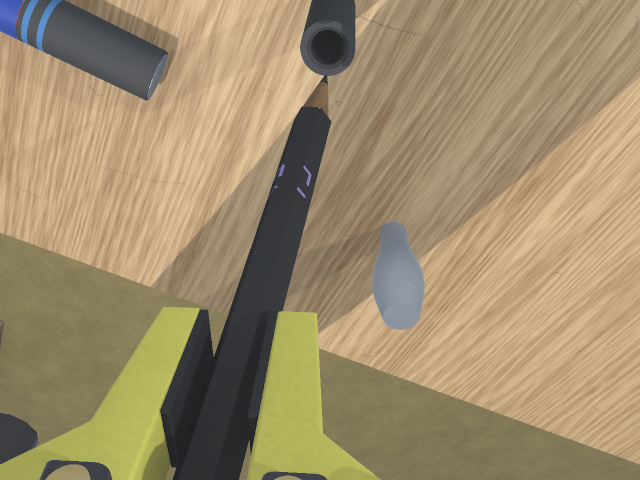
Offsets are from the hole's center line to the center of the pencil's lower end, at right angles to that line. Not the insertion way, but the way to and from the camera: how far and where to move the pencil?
3.8 mm closer to the camera

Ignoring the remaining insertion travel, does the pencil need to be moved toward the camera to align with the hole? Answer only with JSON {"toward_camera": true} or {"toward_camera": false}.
{"toward_camera": true}

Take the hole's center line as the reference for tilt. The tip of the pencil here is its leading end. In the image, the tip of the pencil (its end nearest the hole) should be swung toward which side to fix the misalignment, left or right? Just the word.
left

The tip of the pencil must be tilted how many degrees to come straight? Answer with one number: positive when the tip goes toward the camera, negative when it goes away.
-11°
